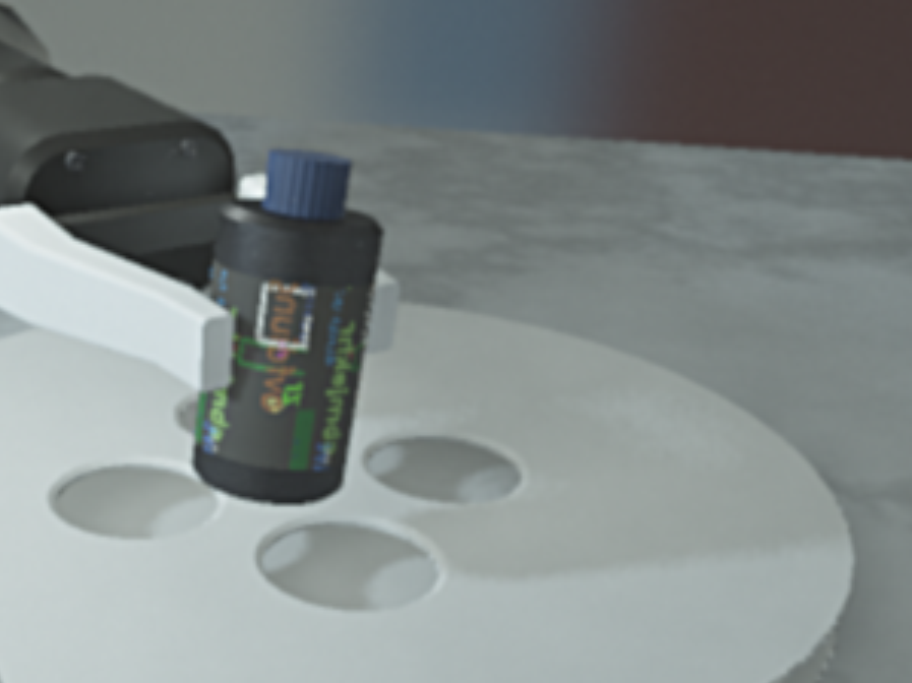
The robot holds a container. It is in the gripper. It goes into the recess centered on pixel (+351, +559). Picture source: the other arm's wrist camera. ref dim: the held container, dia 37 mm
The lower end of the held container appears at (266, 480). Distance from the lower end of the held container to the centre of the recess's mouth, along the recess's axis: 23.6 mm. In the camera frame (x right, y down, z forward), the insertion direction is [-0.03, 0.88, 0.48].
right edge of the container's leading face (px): (334, 489)
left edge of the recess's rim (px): (262, 553)
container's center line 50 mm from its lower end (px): (294, 274)
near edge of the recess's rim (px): (350, 606)
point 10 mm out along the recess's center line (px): (353, 524)
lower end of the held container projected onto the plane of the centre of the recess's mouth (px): (262, 564)
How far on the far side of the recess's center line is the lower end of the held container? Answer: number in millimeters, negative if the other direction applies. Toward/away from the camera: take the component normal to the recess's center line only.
-5.4
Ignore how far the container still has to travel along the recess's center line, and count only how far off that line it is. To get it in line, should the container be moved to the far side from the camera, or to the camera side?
To the far side from the camera, 5.4 mm.
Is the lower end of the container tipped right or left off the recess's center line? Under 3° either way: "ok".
left
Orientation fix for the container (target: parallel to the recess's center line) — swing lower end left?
no
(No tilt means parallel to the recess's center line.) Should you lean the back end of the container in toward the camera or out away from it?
toward
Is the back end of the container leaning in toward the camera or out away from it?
away
